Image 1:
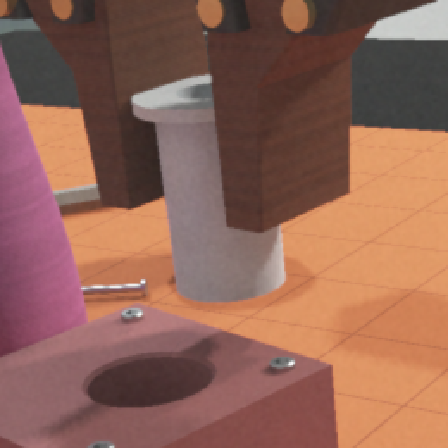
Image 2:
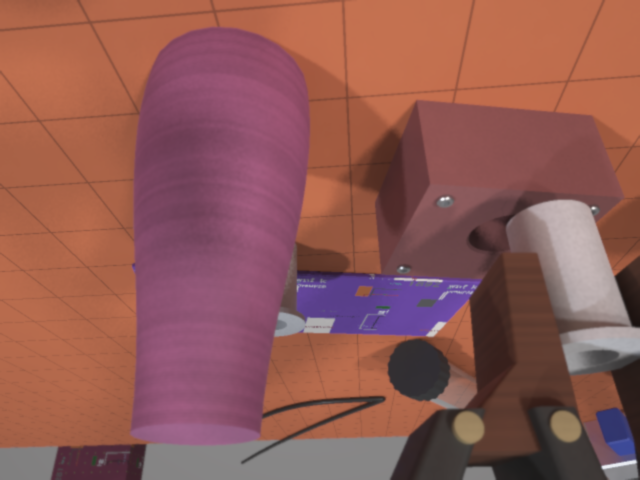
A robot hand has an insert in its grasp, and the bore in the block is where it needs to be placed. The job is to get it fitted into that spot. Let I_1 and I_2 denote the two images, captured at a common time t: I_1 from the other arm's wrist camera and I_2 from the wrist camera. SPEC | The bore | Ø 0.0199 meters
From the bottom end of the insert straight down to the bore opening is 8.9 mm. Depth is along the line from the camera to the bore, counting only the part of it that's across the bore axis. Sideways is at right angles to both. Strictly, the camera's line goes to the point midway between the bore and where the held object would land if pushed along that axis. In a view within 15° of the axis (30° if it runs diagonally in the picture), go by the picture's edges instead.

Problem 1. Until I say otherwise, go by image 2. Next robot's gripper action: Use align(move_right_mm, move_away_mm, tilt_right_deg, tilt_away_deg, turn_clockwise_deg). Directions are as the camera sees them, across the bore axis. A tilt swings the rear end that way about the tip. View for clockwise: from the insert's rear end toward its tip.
align(-9.8, 18.4, 0, 0, 0)
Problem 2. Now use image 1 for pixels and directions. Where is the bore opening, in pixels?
(149, 378)
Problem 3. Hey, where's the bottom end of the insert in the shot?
(230, 282)
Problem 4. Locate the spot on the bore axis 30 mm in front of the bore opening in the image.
(122, 192)
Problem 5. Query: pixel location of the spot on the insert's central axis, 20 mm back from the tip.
(217, 163)
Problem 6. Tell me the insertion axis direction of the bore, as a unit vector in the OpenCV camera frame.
[0.09, 0.89, 0.44]
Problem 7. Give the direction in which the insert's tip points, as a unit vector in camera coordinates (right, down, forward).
[0.09, 0.89, 0.44]
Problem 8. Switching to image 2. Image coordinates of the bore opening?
(506, 235)
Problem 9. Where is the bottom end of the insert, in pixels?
(547, 222)
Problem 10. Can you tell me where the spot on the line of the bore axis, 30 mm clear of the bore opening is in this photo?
(532, 342)
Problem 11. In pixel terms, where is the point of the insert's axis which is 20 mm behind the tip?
(571, 304)
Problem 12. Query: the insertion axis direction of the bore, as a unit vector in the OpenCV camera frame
[-0.01, -0.86, 0.51]
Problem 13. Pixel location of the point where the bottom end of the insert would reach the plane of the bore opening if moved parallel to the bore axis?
(538, 190)
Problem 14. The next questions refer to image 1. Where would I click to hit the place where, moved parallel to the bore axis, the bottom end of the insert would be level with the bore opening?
(236, 332)
